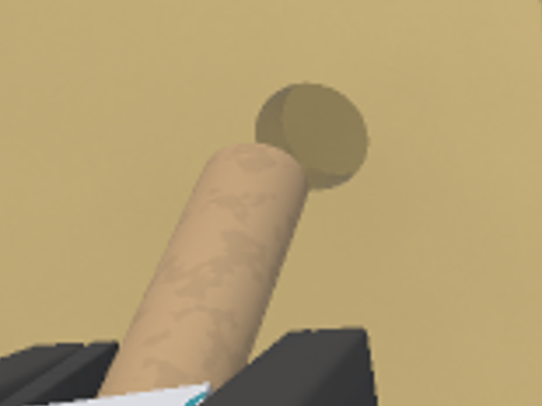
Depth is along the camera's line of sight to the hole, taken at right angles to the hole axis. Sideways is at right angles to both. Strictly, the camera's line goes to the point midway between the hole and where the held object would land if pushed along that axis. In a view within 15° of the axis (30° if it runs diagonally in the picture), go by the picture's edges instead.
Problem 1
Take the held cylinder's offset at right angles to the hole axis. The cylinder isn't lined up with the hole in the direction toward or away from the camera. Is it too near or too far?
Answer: Too far
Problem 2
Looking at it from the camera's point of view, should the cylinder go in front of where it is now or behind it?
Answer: front
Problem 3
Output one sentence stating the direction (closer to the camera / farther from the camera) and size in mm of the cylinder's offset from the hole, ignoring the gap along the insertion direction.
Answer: The cylinder is 0.9 mm farther from the camera.
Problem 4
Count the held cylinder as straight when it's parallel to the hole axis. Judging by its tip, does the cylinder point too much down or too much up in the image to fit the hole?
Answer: up
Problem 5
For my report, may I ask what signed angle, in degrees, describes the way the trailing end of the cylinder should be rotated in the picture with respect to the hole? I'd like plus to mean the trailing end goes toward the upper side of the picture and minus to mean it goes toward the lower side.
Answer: +21.0°
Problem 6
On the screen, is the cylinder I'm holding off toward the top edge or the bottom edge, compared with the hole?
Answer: bottom
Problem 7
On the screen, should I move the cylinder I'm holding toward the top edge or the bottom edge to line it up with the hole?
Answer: top
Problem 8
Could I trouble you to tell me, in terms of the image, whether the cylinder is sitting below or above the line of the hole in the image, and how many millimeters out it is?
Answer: Below, 0.7 mm
